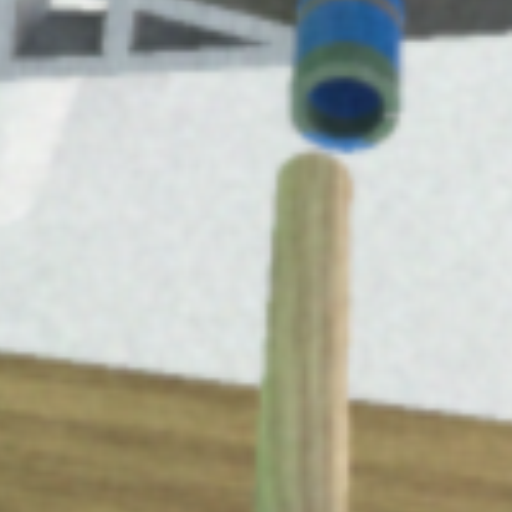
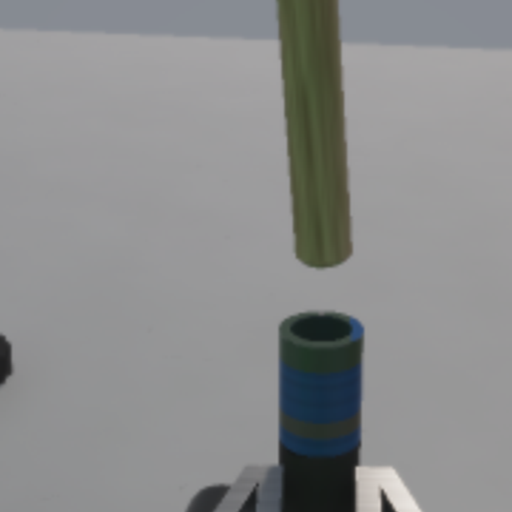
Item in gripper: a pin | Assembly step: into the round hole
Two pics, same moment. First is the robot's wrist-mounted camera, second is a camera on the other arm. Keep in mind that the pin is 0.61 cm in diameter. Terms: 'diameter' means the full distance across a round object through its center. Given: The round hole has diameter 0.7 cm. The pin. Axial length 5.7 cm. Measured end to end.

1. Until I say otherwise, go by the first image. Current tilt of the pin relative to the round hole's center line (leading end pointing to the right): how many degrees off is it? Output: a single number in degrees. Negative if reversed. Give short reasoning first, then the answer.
Leading end at (314, 176)
30 mm back along its center line: (302, 437)
If it were straight, that would be at (292, 460)
The difference has a component of 8.9 px to the right
At about 14.58 px/mm, that's 8.9 / 14.58 = 0.6 mm
Its tail end leans asin(0.6 / 30) = 1° that way, so its leading end points to the left
Answer: -1
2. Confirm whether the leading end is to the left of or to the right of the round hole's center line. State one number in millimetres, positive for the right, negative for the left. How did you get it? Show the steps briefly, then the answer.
Leading end at (314, 176), round hole at (344, 109)
Gap along the axis ≈ 8.9 mm
Pushed straight in, it lands at (319, 107)
Its miss has a component of 24.8 px to the left
Scale that way ≈ 11.94 px/mm
Offset = 24.8 / 11.94 = 2.1 mm
Answer: -2.1
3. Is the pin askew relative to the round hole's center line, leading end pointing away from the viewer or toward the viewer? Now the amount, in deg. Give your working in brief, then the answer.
If it were straight, the pin would be seen about 41° from end-on
It's seen about 36° from end-on
Its tail end leans 41 - 36 = 5° toward the viewer, so its leading end points away from the viewer
Answer: away, 5°
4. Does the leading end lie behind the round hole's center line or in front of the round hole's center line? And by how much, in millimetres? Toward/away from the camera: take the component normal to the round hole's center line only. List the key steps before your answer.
The first image: leading end at (314, 176), round hole at (344, 109)
The second image: leading end at (324, 260), round hole at (321, 328)
Let g be the gap along the axis, d the offset away from the first image's camera, and s the offset to the right in the first image
s ≈ -2.1 mm
In the first image it looks 5.5 mm out along the axis: 0.63 g + 0.78 d + 0.01 s = 5.5
In the second image it looks 7.2 mm out along the axis: 0.91 g + 0.05 d + 0.42 s = 7.2
Solving: g = 8.9 mm, d = -0.1 mm
Answer: in front, 0.1 mm
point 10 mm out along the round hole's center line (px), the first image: (339, 187)
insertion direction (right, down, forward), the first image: [0.05, -0.58, 0.81]
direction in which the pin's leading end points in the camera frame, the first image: [0.03, -0.52, 0.85]
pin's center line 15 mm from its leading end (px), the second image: (315, 124)
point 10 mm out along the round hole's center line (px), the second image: (322, 244)
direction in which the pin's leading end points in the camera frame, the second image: [0.06, 0.94, 0.33]
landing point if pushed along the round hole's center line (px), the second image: (323, 336)
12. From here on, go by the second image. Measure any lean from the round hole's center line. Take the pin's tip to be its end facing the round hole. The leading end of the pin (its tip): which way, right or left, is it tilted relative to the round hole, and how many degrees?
Right, 4°
